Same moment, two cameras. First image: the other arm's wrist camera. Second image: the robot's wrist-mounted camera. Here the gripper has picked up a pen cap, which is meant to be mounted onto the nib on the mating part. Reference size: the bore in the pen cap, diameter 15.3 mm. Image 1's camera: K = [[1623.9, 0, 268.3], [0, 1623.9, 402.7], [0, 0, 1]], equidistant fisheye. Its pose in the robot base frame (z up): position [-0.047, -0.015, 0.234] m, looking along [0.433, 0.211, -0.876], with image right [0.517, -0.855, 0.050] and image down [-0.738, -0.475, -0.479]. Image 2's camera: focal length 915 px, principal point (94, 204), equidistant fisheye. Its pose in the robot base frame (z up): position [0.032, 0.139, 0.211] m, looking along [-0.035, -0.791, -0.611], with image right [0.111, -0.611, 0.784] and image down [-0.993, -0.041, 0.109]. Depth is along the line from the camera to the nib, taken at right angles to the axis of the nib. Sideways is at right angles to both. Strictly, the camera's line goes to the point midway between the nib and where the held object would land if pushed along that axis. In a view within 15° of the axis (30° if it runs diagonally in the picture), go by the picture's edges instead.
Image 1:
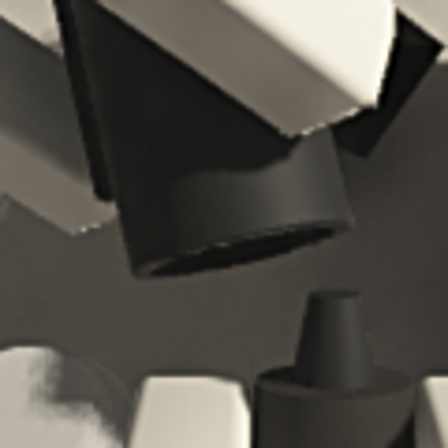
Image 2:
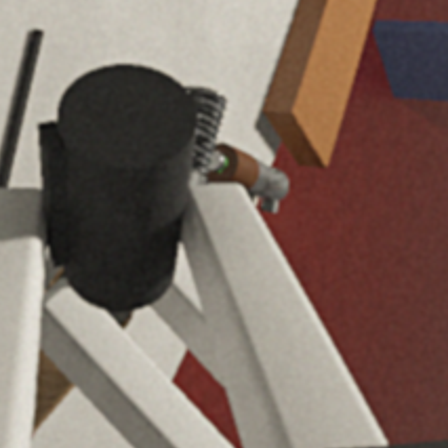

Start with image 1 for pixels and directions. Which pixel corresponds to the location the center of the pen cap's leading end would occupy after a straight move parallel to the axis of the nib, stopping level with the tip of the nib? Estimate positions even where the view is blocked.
(242, 296)

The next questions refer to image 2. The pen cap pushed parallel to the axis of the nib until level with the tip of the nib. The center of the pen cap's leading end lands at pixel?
(111, 274)

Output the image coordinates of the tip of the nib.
(132, 245)

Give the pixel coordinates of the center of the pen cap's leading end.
(119, 263)

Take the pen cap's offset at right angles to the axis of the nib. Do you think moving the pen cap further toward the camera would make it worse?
Yes

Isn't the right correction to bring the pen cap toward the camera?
No

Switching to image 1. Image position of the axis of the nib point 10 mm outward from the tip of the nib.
(335, 172)

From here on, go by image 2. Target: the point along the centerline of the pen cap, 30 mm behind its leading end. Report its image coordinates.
(125, 144)

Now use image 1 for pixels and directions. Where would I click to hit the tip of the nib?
(334, 293)

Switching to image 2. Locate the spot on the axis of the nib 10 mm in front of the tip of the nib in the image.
(156, 214)

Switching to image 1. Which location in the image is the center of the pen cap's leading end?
(242, 252)

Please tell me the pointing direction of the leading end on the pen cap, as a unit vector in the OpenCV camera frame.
[0.23, 0.97, -0.03]

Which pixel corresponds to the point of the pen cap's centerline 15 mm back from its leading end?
(201, 75)

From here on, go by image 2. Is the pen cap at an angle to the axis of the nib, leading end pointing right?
yes

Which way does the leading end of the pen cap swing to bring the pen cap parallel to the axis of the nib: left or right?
left

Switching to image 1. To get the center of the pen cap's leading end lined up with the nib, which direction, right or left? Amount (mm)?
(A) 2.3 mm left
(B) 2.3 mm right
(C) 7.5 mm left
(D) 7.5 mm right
D

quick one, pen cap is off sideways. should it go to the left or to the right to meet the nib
to the right
